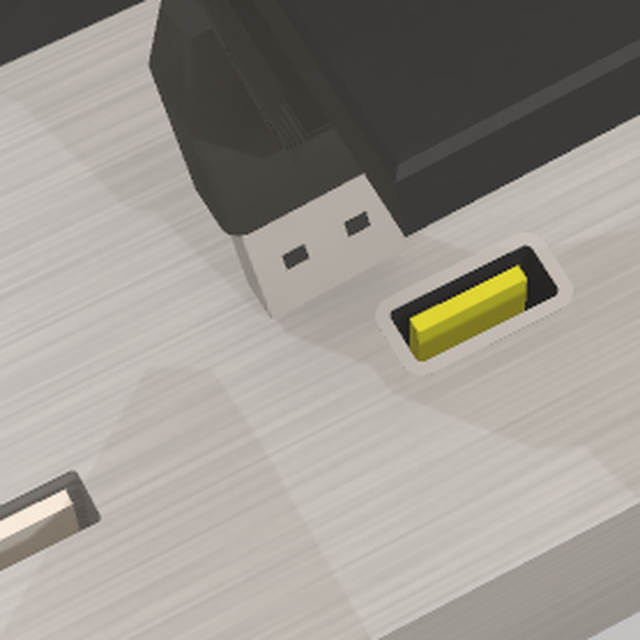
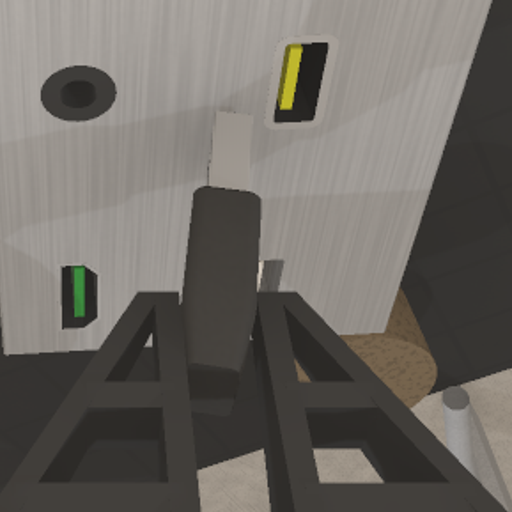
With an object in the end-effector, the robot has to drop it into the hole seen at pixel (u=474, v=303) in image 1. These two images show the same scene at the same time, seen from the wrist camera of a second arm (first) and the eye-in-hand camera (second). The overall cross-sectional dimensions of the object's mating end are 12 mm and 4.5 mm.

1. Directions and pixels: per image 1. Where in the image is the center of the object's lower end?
(328, 266)

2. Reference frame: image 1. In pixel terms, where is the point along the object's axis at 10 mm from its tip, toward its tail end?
(301, 185)

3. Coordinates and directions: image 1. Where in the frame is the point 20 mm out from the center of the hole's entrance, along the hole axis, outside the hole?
(478, 174)

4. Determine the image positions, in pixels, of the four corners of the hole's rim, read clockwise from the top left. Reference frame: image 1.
(387, 312), (528, 243), (561, 293), (418, 364)

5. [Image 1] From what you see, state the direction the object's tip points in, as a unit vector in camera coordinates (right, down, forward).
[0.18, 0.63, 0.76]

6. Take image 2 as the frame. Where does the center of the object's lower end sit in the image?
(229, 144)

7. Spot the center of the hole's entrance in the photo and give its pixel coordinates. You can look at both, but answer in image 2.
(300, 83)

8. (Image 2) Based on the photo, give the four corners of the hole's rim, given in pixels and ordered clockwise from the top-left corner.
(285, 43), (329, 41), (313, 121), (272, 123)

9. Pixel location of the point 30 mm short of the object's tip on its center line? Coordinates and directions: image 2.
(211, 371)

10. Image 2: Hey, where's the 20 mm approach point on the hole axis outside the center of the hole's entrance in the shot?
(345, 215)

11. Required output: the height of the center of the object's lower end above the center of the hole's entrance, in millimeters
1.0 mm

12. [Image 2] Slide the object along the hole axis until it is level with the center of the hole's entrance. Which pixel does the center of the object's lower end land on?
(228, 138)

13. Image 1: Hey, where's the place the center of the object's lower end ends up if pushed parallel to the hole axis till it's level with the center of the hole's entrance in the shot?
(328, 272)

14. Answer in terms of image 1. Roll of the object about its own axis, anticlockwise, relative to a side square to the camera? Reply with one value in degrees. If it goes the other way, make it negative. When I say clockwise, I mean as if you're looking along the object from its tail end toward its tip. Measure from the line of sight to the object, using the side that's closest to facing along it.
12.3

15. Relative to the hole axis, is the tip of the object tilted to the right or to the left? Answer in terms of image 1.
Right

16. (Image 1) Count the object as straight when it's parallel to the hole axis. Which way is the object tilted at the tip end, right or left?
Right

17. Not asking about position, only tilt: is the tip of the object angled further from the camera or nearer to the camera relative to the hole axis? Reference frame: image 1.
Nearer

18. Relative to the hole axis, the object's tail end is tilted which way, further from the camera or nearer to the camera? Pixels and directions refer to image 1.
Further

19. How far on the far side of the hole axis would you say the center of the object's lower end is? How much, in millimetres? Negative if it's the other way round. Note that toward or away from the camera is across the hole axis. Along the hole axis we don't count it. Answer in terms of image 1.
2.9

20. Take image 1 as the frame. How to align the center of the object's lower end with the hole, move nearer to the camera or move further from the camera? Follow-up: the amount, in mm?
Nearer, 2.9 mm
